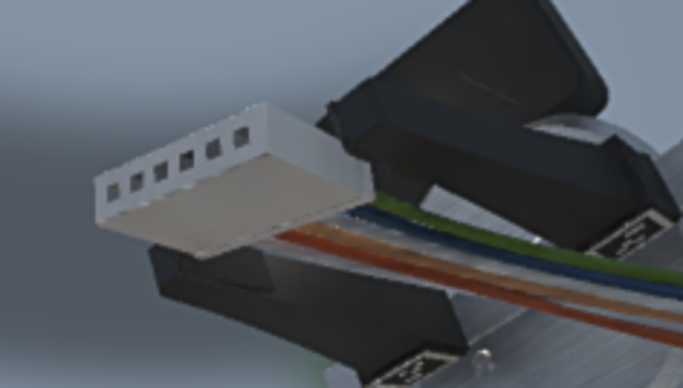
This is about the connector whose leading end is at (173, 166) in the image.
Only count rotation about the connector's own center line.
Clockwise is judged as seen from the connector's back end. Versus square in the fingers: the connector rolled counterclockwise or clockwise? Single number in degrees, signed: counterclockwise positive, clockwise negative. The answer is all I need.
+14.7

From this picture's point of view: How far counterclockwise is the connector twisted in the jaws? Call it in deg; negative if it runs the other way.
-14.7

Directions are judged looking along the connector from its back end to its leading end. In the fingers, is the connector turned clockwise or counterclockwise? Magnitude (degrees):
counterclockwise, 14.7°

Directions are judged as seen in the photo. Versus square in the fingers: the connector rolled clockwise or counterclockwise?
clockwise

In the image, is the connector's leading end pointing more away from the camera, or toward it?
toward
